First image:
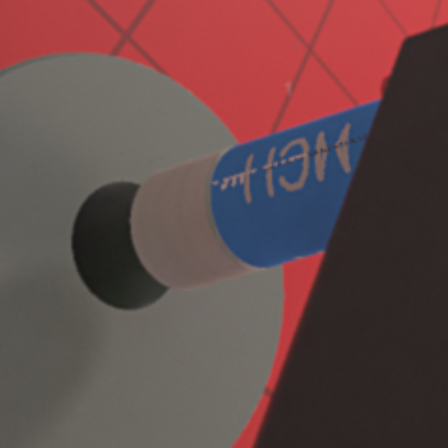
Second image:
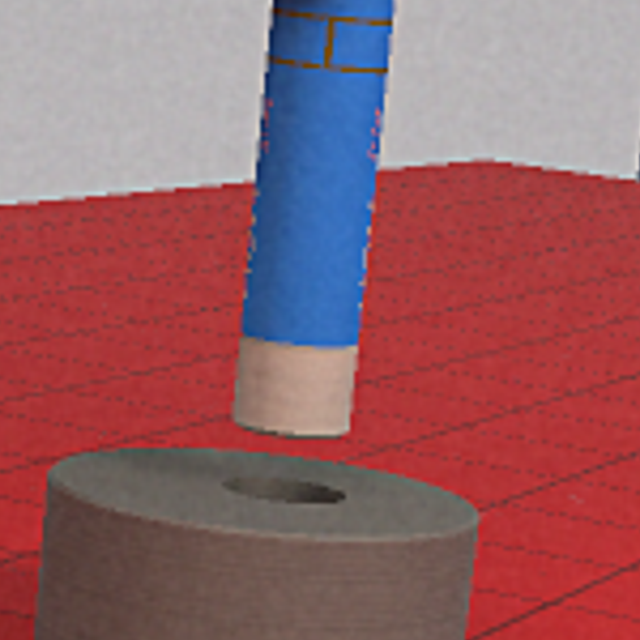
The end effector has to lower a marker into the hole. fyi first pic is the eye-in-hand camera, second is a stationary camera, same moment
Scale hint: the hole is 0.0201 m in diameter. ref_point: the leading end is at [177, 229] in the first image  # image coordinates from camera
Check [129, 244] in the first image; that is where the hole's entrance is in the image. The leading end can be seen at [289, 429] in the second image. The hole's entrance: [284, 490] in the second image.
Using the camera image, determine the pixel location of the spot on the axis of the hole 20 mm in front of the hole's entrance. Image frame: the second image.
[297, 366]
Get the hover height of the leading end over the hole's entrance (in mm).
9.8 mm
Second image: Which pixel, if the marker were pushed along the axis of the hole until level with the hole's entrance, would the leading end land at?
[283, 489]
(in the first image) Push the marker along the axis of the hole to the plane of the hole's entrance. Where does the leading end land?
[126, 245]
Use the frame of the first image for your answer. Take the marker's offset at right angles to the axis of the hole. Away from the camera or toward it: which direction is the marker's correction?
Away from the camera.
